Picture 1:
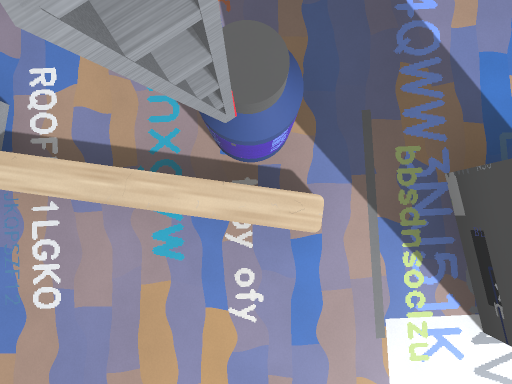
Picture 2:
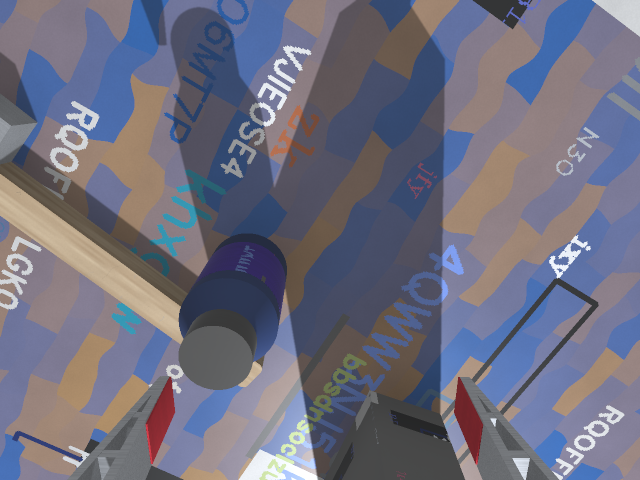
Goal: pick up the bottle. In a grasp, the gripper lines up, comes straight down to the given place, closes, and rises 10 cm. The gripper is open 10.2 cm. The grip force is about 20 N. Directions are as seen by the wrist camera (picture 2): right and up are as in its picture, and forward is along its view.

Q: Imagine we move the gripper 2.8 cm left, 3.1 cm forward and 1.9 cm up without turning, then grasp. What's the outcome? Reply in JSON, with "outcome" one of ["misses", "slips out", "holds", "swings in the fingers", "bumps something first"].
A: {"outcome": "holds"}

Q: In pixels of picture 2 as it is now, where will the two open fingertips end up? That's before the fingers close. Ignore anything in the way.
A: (131, 325) and (369, 326)
